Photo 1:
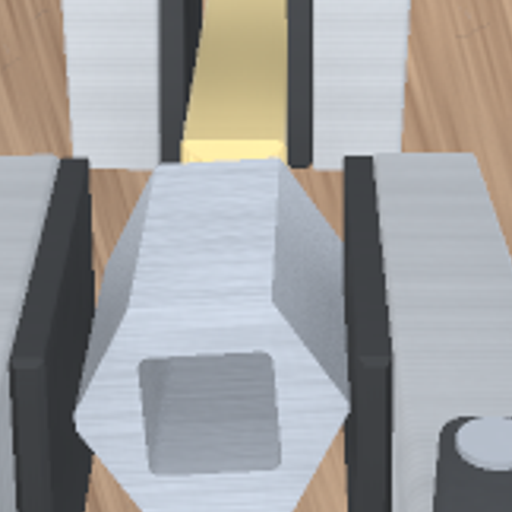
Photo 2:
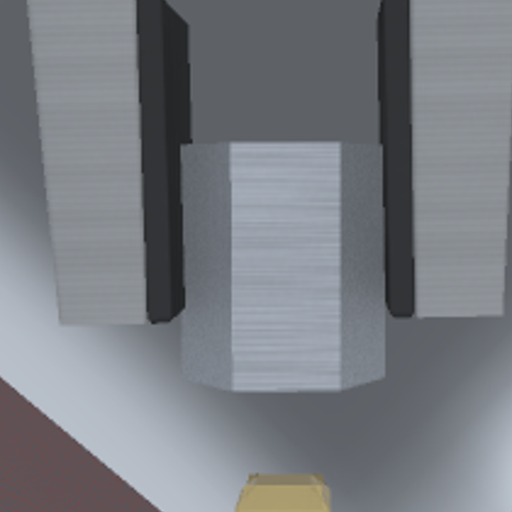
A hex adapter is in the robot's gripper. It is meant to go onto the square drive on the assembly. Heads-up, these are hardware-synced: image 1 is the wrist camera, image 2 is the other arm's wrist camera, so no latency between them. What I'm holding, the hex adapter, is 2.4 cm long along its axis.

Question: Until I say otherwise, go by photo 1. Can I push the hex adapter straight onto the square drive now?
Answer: No. Twist the hex adapter 4° clockwise, as seen from its back end. Then slide it straight on.
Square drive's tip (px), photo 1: (232, 198)
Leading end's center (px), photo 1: (227, 255)
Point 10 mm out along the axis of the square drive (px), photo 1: (227, 252)
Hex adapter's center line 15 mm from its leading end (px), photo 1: (217, 350)
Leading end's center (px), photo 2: (283, 379)
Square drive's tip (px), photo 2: (284, 479)
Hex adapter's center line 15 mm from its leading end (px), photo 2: (283, 232)
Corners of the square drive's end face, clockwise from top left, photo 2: (248, 472), (322, 472), (321, 487), (243, 487)
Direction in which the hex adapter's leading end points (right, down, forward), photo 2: [0.00, 1.00, 0.09]
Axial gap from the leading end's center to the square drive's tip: 10 mm
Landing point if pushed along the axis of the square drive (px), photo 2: (284, 479)
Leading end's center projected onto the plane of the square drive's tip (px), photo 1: (233, 200)
